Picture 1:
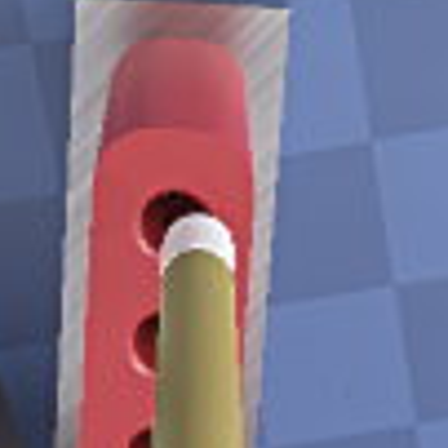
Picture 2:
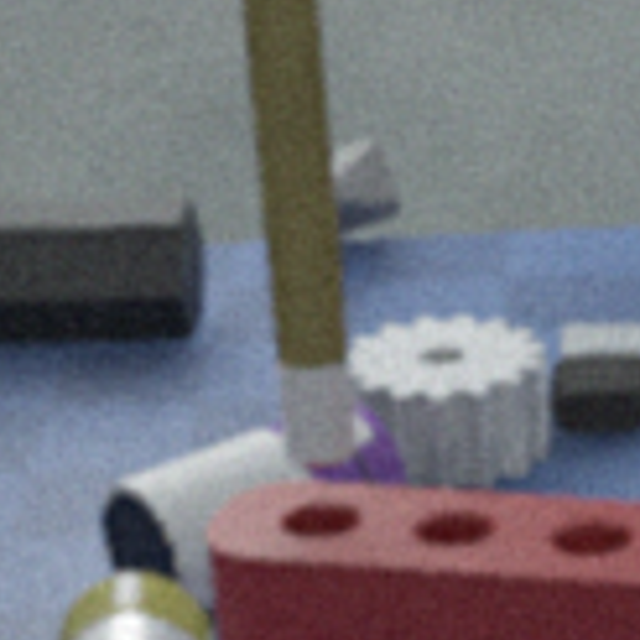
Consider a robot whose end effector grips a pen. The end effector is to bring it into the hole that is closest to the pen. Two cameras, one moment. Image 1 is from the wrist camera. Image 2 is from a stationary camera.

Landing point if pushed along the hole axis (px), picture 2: (326, 509)
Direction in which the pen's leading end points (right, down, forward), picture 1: [0.00, -0.28, 0.96]
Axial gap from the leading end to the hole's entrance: 8.2 mm
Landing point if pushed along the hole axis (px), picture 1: (197, 226)
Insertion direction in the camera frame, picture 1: [0.00, -0.28, 0.96]
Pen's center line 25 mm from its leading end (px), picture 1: (197, 310)
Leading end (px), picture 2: (321, 455)
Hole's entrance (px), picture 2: (320, 519)
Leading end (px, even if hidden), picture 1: (197, 245)
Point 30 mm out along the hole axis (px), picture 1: (171, 301)
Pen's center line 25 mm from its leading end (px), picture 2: (306, 285)
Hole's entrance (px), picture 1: (173, 225)
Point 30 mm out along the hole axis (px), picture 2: (301, 317)
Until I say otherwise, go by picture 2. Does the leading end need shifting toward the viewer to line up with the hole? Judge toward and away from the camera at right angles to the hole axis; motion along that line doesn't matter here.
Yes
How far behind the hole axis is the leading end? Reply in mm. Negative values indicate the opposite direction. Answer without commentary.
3.4
